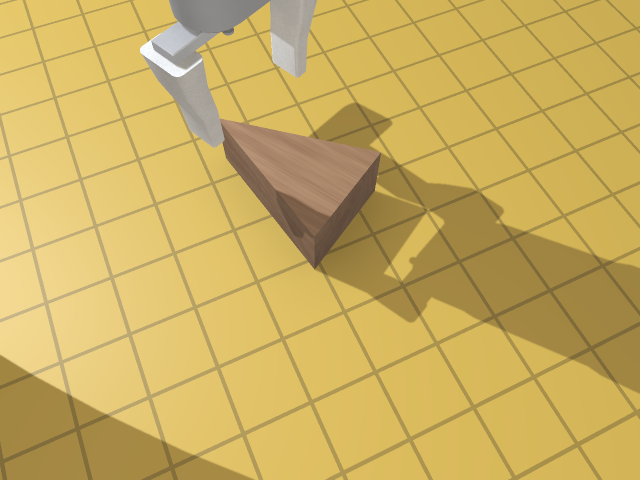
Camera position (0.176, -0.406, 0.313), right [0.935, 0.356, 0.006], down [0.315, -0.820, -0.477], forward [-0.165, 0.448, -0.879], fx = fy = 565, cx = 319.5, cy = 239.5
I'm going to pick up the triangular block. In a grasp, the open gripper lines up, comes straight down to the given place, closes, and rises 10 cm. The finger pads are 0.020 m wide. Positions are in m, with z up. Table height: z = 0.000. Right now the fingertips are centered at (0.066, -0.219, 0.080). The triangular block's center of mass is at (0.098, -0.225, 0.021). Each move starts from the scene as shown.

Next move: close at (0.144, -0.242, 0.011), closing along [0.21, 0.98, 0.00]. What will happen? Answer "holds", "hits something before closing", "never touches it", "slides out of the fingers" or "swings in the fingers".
never touches it

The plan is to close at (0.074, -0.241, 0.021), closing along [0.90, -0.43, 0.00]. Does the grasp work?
No

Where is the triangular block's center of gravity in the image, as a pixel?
(303, 186)

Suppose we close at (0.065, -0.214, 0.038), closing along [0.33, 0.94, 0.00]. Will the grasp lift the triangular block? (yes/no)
yes

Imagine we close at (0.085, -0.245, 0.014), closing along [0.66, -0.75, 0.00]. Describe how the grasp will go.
A finger hits the triangular block on the way in.

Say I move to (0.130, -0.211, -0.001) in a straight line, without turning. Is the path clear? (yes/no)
no

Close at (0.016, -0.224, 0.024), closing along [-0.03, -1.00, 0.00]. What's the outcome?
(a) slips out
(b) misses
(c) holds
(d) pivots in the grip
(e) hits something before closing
b

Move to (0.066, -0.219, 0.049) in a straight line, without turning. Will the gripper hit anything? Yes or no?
No

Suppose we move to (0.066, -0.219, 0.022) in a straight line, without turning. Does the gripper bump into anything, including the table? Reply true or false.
false

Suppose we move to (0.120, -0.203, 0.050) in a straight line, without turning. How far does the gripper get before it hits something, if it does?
All the way
